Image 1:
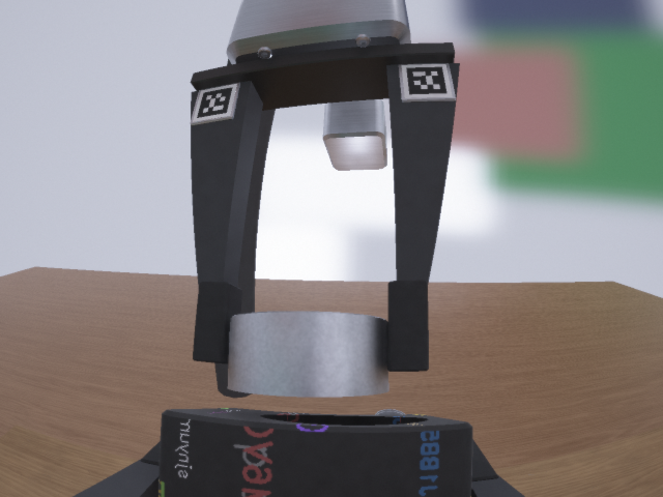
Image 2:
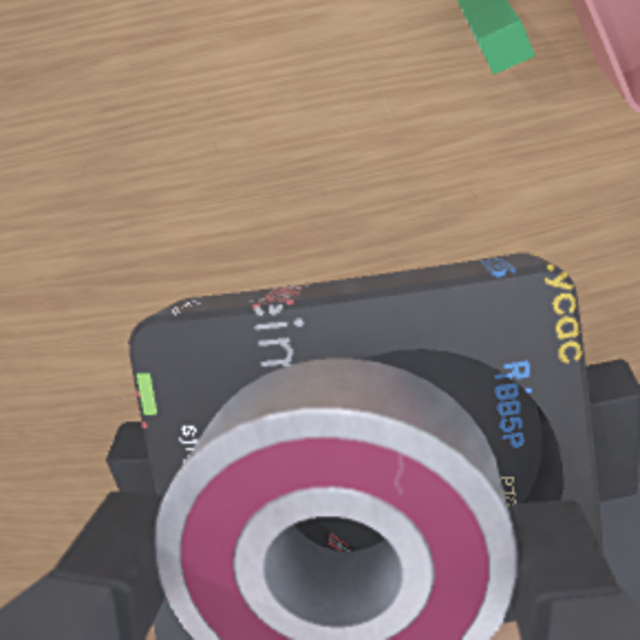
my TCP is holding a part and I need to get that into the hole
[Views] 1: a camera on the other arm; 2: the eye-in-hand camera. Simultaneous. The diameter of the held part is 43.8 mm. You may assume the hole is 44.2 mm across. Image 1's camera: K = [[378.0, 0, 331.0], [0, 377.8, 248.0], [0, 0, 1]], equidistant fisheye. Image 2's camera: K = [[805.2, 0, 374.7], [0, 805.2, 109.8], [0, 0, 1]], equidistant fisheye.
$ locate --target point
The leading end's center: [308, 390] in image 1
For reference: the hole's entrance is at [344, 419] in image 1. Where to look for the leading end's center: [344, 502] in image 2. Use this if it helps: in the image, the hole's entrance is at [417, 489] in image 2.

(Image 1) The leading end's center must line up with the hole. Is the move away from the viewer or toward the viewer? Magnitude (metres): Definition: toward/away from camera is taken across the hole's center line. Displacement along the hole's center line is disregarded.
Toward, 0.0028 m

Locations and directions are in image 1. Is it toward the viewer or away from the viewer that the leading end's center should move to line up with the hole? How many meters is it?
Toward, 0.0028 m

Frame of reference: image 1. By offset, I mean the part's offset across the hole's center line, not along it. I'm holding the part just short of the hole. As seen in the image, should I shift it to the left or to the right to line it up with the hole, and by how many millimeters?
To the right, 9.9 mm

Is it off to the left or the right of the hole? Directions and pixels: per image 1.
left

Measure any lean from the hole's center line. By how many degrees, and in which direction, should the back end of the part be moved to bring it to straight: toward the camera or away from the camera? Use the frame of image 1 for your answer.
4.6°, away from the camera

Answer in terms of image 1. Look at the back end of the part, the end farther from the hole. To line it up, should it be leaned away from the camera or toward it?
Away
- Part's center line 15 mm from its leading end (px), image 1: [308, 337]
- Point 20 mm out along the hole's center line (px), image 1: [346, 346]
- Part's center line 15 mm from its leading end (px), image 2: [335, 556]
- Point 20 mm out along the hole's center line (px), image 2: [420, 547]
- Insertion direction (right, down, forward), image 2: [0.03, 0.08, 1.00]
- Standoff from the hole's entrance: 0.0075 m
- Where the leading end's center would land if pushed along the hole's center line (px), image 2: [348, 483]
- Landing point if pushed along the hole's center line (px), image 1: [307, 417]

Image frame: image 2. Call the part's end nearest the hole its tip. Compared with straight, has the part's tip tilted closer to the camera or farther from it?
Closer to the camera.

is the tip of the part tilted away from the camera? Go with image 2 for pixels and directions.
no
